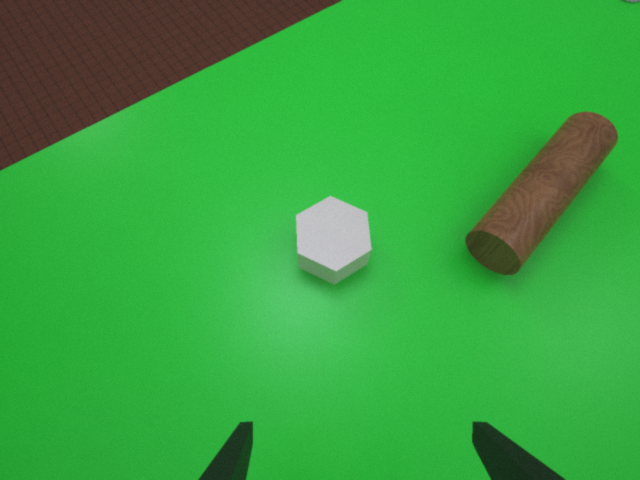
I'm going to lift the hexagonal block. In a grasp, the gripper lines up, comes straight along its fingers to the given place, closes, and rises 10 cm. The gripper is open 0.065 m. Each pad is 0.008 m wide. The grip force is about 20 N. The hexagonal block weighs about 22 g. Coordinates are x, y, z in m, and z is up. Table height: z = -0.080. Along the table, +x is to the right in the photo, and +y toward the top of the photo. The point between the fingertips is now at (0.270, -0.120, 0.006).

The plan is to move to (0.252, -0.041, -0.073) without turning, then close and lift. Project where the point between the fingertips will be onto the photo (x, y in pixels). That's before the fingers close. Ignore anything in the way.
(306, 274)

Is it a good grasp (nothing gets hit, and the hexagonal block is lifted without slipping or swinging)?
No.
